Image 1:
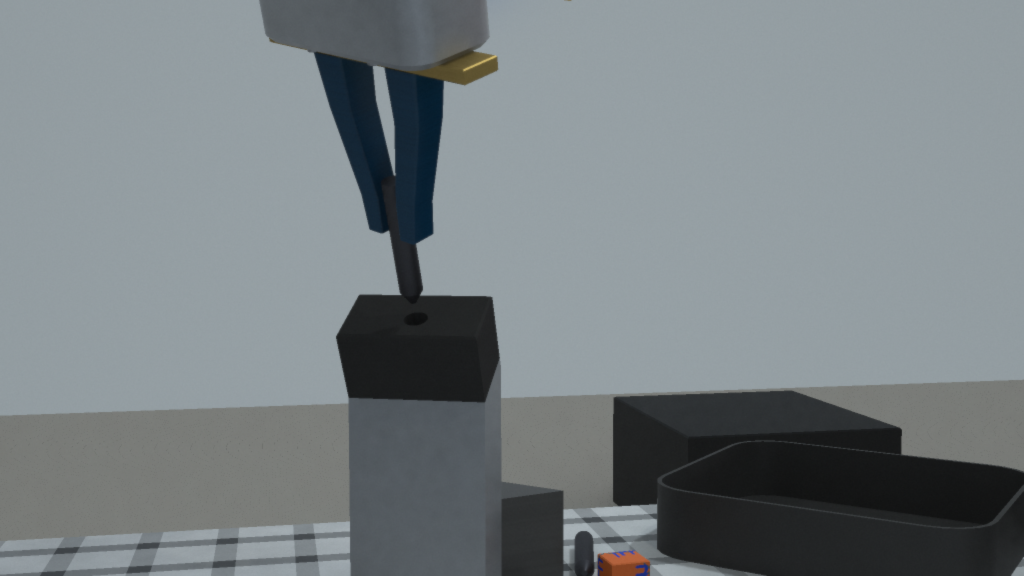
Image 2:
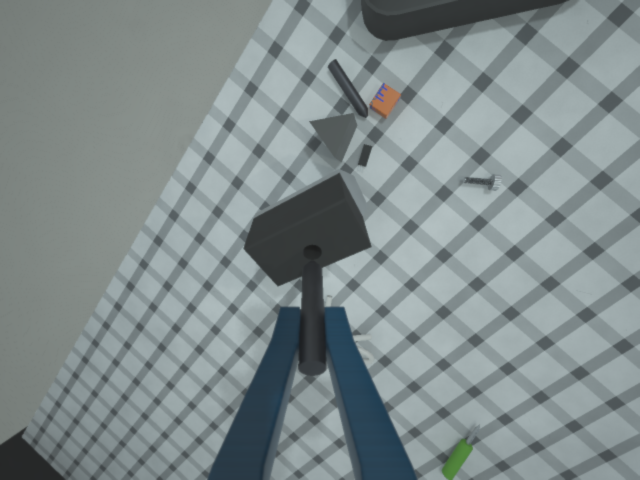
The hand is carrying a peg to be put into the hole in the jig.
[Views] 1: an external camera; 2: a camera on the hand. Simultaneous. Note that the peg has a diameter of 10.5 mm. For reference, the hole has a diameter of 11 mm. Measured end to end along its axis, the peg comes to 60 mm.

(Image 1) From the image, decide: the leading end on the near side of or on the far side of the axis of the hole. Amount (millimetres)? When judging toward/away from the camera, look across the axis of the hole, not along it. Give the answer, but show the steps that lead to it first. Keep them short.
Image 1: leading end at (413, 302), hole at (415, 318)
Image 2: leading end at (312, 262), hole at (312, 252)
Let g be the gap along the axis, d the offset away from image 1's camera, and s the offset to the right in image 1
s ≈ 0.1 mm
In image 1 it looks 7.5 mm out along the axis: 0.85 g + 0.53 d = 7.5
In image 2 it looks 5.4 mm out along the axis: 0.62 g - 0.51 d - 0.59 s = 5.4
Solving: g = 8.8 mm, d = 0.0 mm
Answer: 0.0 mm
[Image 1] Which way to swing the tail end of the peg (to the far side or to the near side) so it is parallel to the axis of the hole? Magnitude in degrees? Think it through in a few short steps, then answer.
Leading end at (413, 302)
50 mm back along its center line: (396, 201)
If it were straight, that would be at (396, 201)
The difference has a component of 0.1 px to the far side
At about 1.04 px/mm, that's 0.1 / 1.04 = 0.1 mm
Its tail end leans asin(0.1 / 50) = 0° that way
Answer: 0°
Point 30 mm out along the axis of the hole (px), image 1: (406, 260)
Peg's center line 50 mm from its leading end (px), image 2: (312, 345)
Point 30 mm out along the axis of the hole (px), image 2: (312, 291)
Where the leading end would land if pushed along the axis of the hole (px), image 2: (312, 252)
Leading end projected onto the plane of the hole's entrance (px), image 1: (416, 318)
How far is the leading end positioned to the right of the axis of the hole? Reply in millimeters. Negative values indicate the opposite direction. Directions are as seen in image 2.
+0.1
